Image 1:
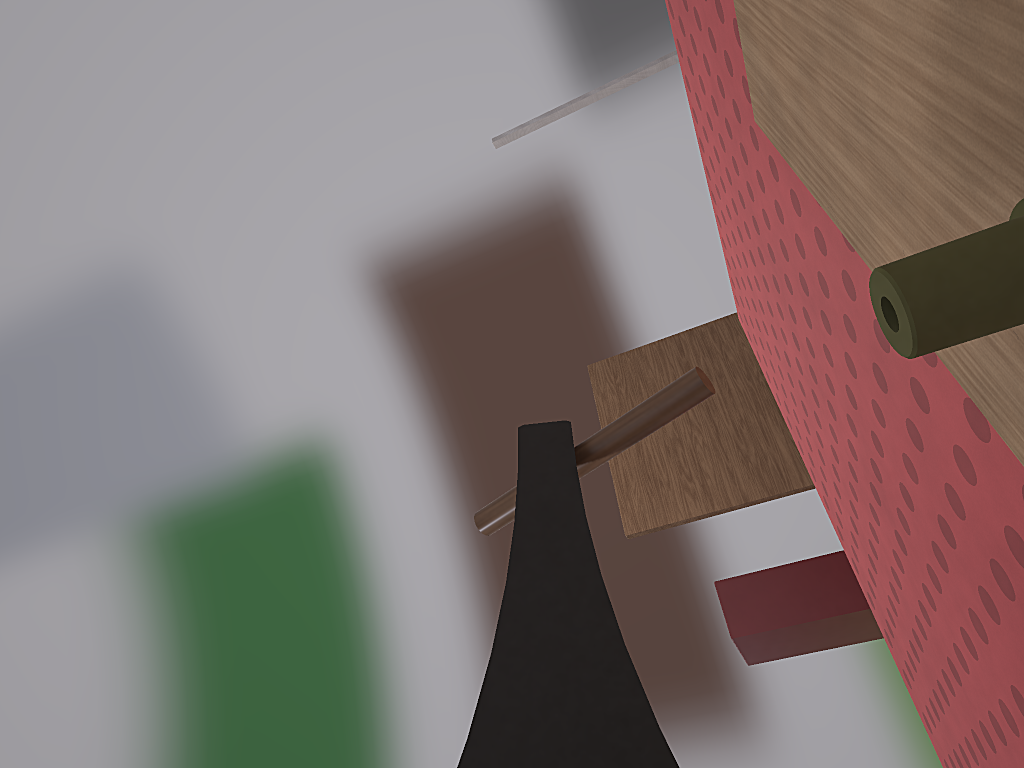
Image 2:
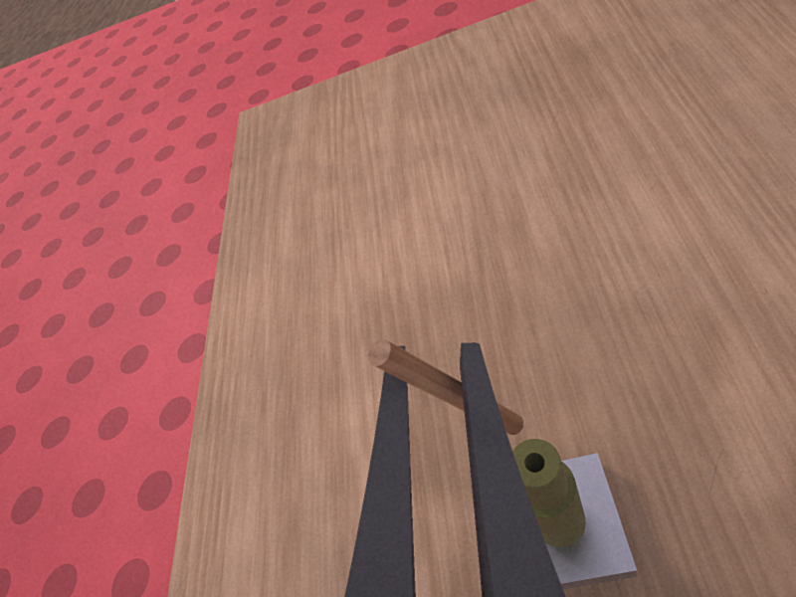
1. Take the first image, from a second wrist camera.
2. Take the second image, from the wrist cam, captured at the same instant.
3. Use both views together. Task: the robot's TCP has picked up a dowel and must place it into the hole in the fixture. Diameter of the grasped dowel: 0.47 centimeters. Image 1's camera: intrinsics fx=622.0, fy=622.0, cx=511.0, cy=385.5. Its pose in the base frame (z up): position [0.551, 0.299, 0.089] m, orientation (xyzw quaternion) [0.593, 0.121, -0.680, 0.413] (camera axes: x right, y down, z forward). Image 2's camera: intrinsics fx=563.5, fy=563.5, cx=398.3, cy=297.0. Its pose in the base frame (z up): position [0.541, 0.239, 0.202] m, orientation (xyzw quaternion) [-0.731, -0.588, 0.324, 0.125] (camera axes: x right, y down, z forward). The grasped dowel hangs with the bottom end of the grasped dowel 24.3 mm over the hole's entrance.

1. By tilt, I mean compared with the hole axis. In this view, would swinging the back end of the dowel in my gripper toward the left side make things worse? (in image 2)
Yes
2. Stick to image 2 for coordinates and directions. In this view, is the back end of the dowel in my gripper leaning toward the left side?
Yes
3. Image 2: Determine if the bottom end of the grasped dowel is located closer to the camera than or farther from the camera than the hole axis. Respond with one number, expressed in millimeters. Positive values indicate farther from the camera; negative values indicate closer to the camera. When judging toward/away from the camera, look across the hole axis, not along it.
+0.3
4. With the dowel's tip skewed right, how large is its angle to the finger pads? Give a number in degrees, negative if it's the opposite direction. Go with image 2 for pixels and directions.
+35
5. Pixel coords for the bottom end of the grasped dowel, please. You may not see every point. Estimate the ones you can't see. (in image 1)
(705, 380)
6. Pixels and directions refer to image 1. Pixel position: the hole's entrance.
(889, 314)
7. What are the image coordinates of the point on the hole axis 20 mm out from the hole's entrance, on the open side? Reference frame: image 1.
(735, 365)
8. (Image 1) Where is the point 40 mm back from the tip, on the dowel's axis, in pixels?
(505, 509)
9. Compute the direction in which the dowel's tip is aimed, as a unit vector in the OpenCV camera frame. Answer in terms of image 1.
[0.71, -0.55, -0.44]
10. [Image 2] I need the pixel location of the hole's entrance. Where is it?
(534, 462)
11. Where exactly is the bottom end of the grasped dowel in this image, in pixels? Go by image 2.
(513, 424)
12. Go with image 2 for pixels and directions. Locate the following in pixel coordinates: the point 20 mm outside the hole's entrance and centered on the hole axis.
(521, 431)
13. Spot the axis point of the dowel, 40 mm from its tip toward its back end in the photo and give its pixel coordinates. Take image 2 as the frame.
(399, 363)
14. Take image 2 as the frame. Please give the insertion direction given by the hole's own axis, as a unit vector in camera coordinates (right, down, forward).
[0.33, 0.56, 0.76]
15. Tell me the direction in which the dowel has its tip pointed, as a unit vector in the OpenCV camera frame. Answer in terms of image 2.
[0.61, 0.41, 0.68]
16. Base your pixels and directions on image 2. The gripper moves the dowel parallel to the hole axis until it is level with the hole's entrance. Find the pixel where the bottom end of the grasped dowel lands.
(530, 462)
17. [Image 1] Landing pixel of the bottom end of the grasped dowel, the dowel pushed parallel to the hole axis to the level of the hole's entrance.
(889, 319)
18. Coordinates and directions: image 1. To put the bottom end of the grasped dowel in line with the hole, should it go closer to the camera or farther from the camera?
Closer
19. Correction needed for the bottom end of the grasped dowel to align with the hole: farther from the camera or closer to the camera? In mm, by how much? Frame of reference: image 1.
Closer, 0.8 mm
